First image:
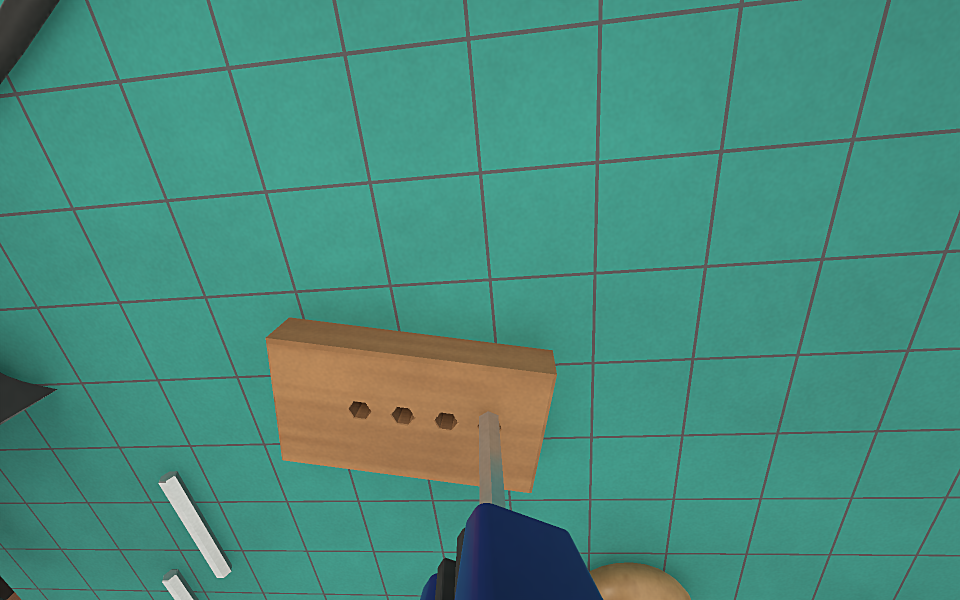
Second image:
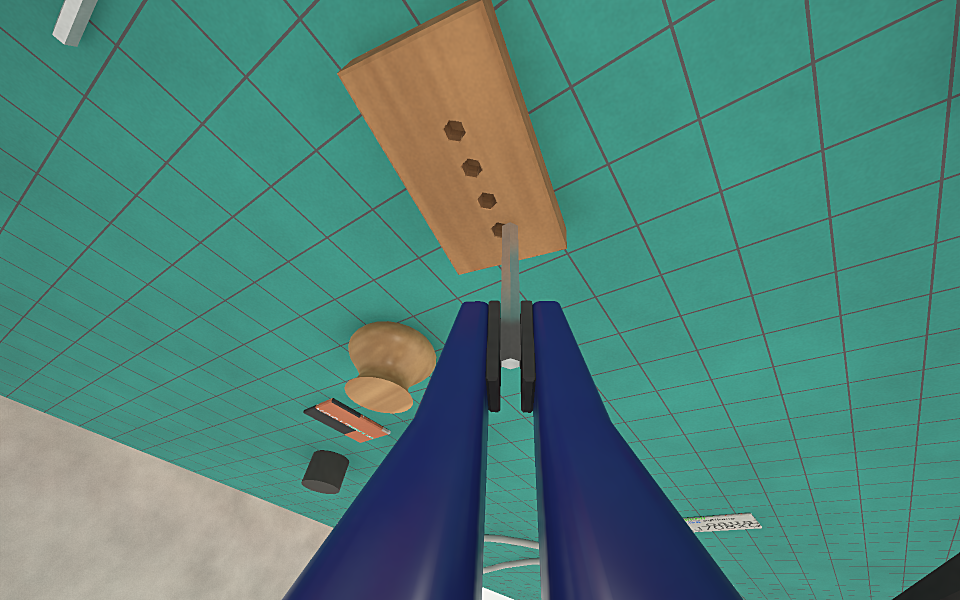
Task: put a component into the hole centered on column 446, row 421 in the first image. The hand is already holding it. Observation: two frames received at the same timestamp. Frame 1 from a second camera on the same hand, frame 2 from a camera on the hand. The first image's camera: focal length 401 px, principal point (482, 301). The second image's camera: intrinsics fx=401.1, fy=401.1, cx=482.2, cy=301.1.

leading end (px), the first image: (488, 419)
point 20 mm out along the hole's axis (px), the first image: (425, 512)
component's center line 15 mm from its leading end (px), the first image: (491, 481)
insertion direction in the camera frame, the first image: [0.07, -0.40, 0.91]
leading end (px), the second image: (510, 228)
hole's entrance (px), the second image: (487, 201)
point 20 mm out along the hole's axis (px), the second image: (475, 257)
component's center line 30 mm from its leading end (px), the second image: (510, 330)
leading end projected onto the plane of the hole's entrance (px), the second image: (510, 226)
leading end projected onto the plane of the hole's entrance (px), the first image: (489, 416)

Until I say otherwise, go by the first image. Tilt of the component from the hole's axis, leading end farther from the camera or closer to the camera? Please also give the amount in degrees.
farther, 3°

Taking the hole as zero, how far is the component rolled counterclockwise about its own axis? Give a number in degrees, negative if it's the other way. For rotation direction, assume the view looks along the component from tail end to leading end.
-20

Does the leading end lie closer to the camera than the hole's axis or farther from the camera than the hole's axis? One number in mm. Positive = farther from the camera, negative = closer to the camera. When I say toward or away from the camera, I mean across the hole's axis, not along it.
-3.0

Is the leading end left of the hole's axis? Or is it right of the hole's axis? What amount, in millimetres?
right, 8.0 mm

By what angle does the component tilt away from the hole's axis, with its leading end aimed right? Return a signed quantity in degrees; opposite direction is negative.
-4

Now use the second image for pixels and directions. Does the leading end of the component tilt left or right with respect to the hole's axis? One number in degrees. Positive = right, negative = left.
-5

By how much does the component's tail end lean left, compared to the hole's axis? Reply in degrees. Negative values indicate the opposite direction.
-5

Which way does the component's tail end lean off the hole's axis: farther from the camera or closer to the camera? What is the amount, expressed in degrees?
farther, 3°

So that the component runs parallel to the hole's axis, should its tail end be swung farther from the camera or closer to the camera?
closer
